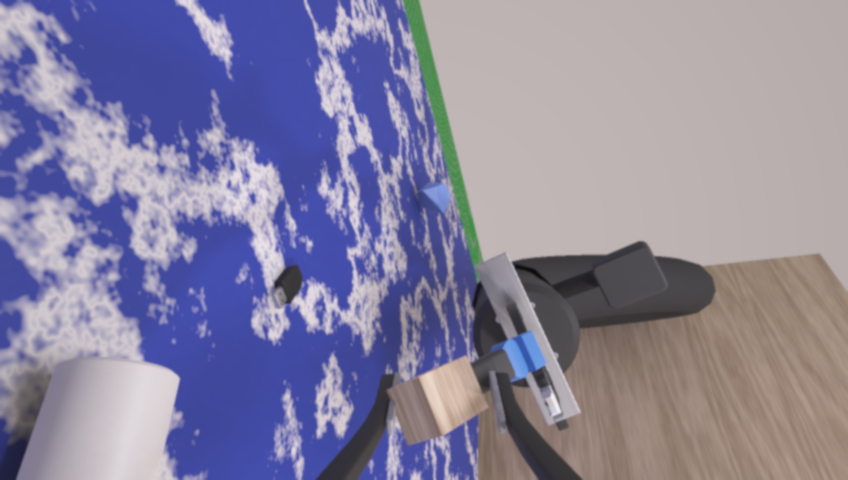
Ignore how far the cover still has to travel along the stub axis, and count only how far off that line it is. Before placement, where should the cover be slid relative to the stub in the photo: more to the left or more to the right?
It should be slid more to the right.
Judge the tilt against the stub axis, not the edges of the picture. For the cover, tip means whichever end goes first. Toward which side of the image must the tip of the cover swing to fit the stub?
Left
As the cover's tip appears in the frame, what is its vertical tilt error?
Tip tilted up
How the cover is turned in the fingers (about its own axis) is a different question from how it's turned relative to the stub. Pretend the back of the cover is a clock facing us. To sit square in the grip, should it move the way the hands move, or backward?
It should move the way the hands move, 28°.
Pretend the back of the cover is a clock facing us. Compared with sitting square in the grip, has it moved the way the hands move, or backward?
It has moved backward, 28°.
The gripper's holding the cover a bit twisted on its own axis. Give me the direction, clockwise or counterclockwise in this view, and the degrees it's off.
Counterclockwise, 28°
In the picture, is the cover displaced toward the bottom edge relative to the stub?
No
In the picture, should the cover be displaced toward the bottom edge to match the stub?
Yes
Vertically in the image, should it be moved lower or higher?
Lower
